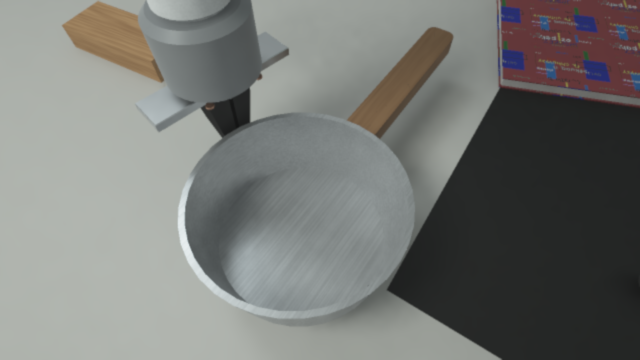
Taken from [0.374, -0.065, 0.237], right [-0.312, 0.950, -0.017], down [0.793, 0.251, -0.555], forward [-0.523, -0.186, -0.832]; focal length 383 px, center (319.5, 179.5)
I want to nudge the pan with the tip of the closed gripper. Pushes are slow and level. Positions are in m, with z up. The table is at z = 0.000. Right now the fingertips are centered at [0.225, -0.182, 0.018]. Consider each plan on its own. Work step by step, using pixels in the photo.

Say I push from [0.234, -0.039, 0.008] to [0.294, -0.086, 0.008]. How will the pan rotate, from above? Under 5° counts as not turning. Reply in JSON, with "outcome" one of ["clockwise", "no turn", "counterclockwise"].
Center of mass: [309, 212]
Path: [426, 212] to [333, 273]
Looking along the push, its line passes 0.039 m left of the center of mass.
Pushing on the left turns it clockwise.
Answer: {"outcome": "clockwise"}

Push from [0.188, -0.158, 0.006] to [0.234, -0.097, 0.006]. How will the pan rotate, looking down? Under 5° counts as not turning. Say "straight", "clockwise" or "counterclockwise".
Center of mass: [309, 212]
Path: [286, 126] to [343, 192]
Looking along the push, its line passes 0.032 m left of the center of mass.
Pushing on the left turns it clockwise.
Answer: clockwise

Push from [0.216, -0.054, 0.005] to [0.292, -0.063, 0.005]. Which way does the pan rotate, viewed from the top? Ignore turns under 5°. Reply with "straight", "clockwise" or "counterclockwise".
Center of mass: [309, 212]
Path: [408, 188] to [369, 284]
Looking along the push, its line passes 0.052 m left of the center of mass.
Pushing on the left turns it clockwise.
Answer: clockwise

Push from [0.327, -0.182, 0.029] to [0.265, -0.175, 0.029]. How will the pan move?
Center of mass: [309, 212]
Path: [157, 264] to [217, 182]
Looking along the push, its line passes 0.062 m left of the center of mass.
Pushing on the left turns it clockwise.
Answer: It slides, and turns clockwise by about 25° (seen from above).
